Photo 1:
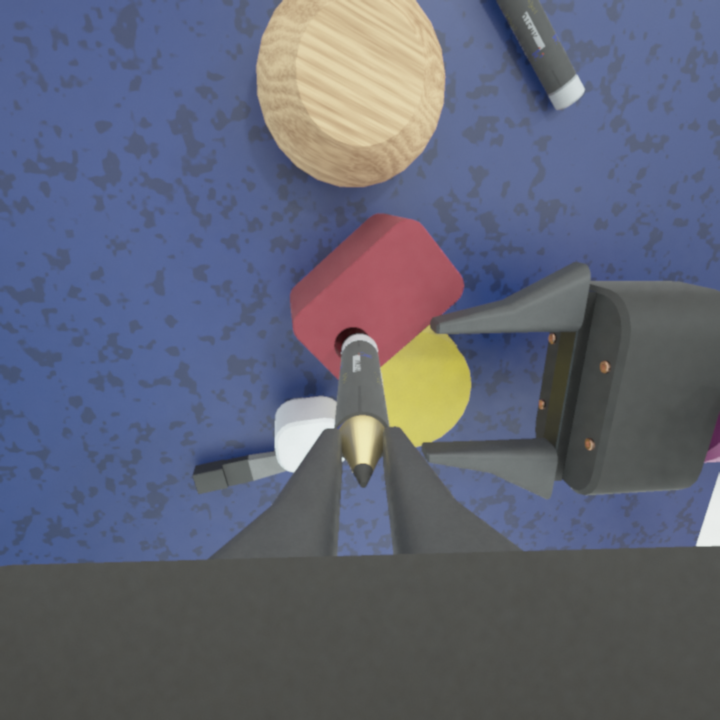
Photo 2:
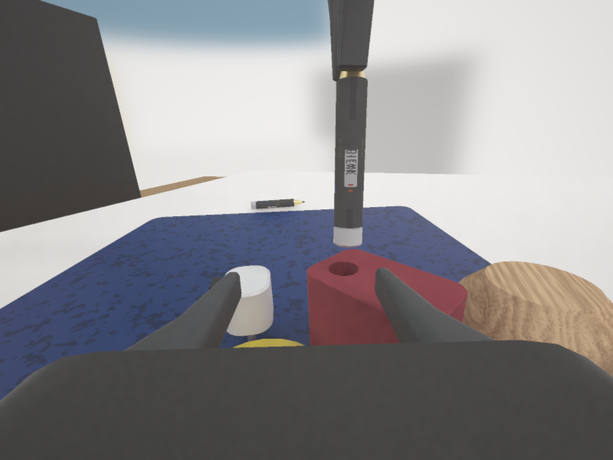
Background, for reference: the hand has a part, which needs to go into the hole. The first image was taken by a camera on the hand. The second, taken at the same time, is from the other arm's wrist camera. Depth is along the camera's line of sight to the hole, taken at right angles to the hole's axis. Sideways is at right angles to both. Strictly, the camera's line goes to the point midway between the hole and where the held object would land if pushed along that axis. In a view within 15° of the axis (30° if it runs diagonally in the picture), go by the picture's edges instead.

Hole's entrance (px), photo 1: (352, 344)
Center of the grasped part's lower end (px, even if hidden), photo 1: (359, 350)
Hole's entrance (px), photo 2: (343, 268)
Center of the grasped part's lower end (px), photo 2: (347, 244)
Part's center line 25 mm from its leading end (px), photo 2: (348, 194)
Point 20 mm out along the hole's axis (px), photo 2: (343, 232)
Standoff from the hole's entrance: 0.0138 m
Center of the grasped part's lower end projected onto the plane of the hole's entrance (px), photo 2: (347, 269)
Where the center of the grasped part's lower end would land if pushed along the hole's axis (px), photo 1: (354, 340)

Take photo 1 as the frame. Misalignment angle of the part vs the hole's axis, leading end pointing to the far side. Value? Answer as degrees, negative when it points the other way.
6.0

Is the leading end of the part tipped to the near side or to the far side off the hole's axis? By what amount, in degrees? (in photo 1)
6.0° to the far side

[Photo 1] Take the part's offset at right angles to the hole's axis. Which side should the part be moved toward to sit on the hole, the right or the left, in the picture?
left

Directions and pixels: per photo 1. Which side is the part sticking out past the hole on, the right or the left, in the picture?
right

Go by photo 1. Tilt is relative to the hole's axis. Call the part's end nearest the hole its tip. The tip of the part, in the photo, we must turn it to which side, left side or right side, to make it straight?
left

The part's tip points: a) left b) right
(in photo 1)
b

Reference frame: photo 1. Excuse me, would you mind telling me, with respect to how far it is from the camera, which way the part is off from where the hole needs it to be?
Too near the camera

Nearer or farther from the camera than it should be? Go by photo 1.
nearer

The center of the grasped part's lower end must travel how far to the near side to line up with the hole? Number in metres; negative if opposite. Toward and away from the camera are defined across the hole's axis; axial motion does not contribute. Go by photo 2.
-0.0005
